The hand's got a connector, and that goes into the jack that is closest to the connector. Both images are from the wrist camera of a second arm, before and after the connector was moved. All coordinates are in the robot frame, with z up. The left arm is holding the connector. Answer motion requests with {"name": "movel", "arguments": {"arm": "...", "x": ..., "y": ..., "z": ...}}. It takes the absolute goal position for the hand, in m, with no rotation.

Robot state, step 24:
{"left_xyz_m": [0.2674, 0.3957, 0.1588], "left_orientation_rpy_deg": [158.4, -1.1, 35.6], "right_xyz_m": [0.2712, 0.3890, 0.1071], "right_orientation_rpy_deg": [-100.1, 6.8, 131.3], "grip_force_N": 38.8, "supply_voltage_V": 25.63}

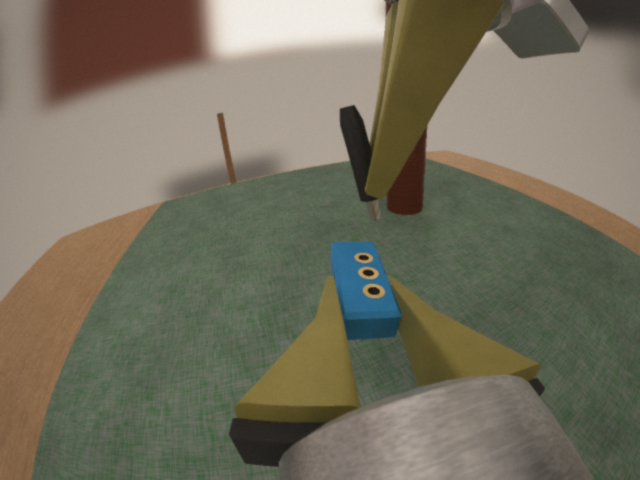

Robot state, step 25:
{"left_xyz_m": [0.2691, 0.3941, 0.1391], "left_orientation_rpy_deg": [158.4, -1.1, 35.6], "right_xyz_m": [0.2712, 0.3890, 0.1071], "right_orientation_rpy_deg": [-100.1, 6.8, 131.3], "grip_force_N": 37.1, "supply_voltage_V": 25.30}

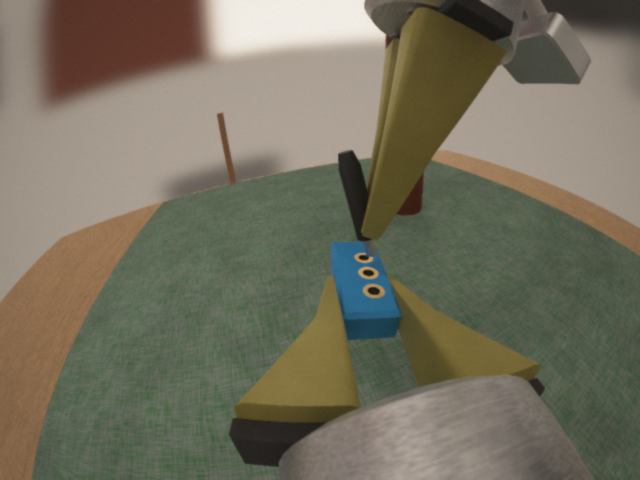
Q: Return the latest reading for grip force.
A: 37.1 N
